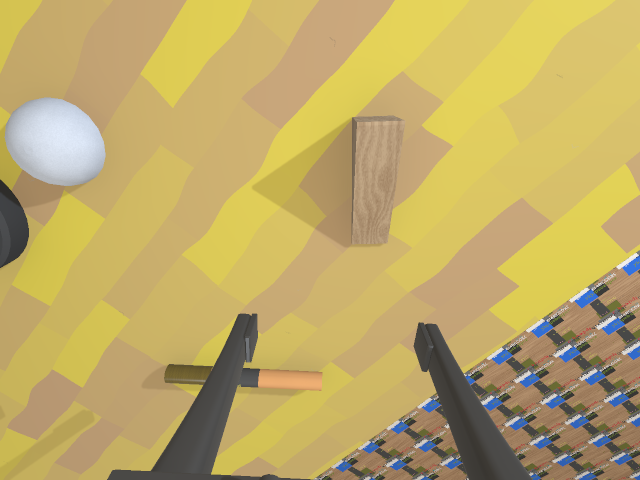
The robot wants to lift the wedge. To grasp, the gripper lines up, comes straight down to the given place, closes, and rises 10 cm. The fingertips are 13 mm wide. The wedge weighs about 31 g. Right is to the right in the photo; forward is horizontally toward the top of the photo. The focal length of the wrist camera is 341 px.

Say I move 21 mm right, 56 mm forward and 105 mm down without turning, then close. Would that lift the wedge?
Yes.

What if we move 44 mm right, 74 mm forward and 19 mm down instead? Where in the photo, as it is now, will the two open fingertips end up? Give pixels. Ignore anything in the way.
(370, 132) and (545, 142)

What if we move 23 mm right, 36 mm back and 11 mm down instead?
(314, 372) and (448, 379)

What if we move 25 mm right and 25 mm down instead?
(318, 292) and (454, 299)

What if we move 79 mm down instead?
(280, 244) and (385, 250)
